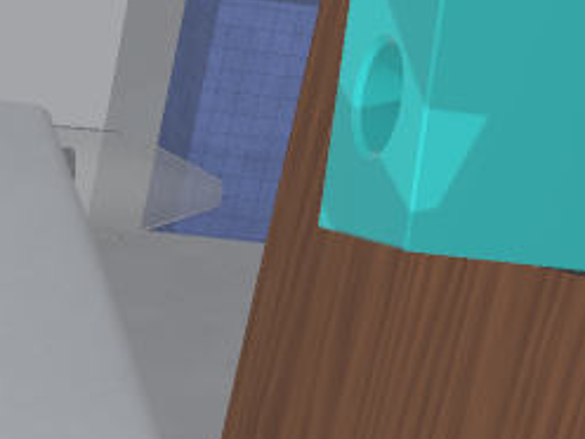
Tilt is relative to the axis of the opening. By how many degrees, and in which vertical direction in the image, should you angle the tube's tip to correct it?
2° down
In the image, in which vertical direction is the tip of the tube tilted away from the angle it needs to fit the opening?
Up
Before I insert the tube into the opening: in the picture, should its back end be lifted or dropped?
Lifted
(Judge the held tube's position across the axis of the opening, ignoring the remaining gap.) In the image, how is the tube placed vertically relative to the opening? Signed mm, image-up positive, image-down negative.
-12 mm
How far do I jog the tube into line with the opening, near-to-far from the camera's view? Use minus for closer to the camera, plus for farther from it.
+8 mm
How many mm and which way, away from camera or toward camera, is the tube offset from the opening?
8 mm toward the camera.
